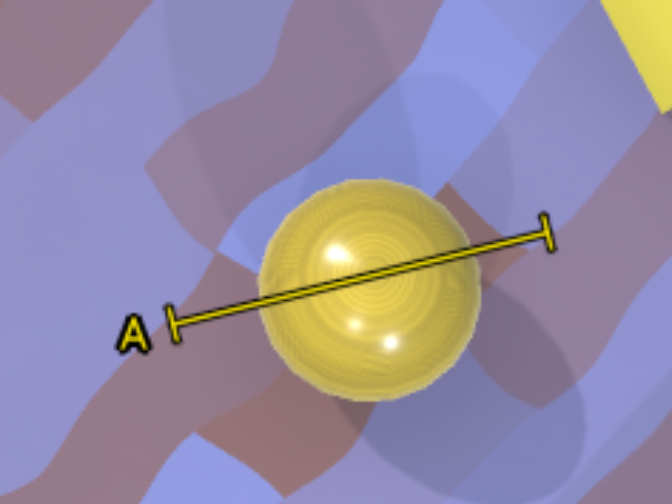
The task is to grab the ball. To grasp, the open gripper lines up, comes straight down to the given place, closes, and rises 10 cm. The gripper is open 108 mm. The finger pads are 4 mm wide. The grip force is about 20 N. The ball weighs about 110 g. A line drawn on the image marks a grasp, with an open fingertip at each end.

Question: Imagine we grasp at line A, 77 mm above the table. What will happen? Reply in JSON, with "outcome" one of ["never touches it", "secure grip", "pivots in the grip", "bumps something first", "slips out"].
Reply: {"outcome": "never touches it"}
